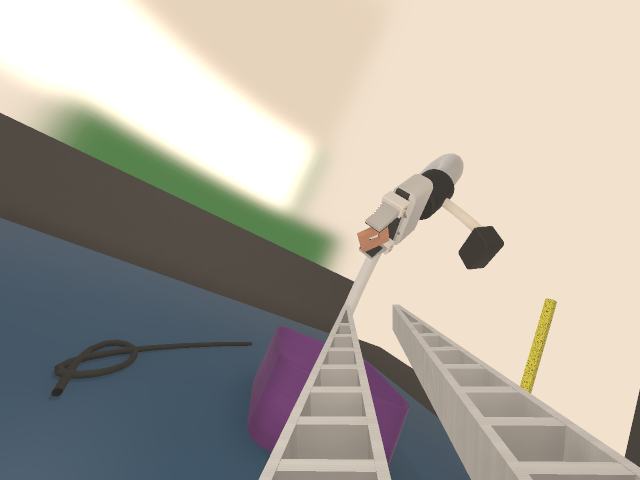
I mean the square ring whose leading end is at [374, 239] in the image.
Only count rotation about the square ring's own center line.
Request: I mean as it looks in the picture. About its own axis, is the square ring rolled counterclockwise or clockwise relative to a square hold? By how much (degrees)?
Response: Counterclockwise, 18 deg

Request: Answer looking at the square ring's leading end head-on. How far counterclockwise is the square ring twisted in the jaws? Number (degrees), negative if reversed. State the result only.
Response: 18
